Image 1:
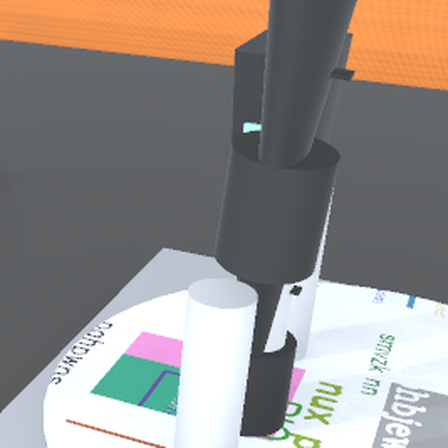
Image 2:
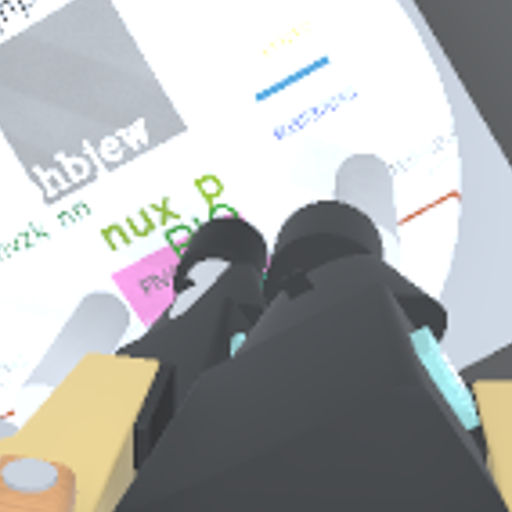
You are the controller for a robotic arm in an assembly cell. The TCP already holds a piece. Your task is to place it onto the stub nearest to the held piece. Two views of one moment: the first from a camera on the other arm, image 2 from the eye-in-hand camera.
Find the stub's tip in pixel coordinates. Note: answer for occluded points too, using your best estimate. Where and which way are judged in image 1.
(222, 293)
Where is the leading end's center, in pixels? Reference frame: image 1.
(264, 260)
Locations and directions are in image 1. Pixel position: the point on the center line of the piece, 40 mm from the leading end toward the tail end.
(306, 40)
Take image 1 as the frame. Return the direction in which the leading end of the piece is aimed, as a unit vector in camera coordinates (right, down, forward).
[-0.07, 0.84, 0.53]
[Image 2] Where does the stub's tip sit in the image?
(364, 257)
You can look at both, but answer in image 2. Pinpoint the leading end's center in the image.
(329, 251)
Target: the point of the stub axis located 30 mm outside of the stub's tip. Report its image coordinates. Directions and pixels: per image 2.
(365, 327)
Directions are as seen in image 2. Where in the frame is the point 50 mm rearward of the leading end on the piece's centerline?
(318, 363)
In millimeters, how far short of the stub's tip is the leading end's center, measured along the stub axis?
6.5 mm
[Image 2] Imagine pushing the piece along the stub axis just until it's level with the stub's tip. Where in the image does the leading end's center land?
(330, 238)
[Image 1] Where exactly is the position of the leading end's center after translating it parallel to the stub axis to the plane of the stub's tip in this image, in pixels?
(259, 292)
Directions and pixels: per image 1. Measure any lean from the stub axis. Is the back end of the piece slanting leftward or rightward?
It slants rightward.
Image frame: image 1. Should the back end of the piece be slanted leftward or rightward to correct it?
It should be slanted leftward.
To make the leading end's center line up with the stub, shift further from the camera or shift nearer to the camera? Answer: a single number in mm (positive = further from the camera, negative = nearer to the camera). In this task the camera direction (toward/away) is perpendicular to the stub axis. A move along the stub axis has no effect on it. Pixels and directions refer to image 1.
-2.0
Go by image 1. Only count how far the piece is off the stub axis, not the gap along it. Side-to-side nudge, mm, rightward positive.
-6.8 mm
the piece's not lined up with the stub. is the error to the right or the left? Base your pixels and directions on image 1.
to the right
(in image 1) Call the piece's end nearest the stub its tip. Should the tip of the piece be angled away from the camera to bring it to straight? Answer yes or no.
no
